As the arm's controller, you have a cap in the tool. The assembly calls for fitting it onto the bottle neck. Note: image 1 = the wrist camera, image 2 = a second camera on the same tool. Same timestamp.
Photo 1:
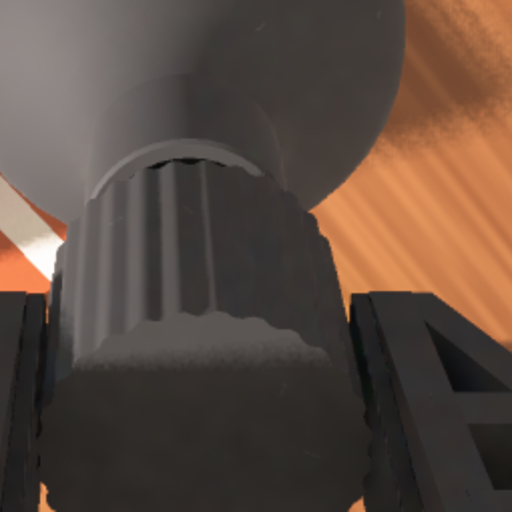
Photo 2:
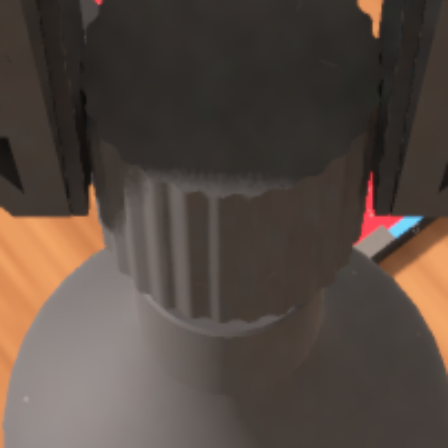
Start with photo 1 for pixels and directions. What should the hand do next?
It's lined up and straight, so push it straight on.

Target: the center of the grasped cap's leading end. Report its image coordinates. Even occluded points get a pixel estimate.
(193, 287)

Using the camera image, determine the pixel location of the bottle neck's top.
(188, 234)

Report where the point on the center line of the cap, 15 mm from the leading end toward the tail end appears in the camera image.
(201, 422)

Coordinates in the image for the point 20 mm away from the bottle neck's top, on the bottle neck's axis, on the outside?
(197, 401)

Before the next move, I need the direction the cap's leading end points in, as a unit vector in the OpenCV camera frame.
[0.00, -0.37, 0.93]

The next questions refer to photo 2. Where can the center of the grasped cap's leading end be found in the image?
(231, 202)

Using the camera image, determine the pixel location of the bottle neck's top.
(228, 244)

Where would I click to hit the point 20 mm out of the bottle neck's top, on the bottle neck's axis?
(228, 104)

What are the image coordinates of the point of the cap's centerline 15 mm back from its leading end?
(231, 90)

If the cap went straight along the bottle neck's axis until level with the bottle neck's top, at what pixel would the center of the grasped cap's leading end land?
(231, 246)

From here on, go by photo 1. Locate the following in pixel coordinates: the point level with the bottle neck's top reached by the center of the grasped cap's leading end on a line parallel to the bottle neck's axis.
(190, 235)
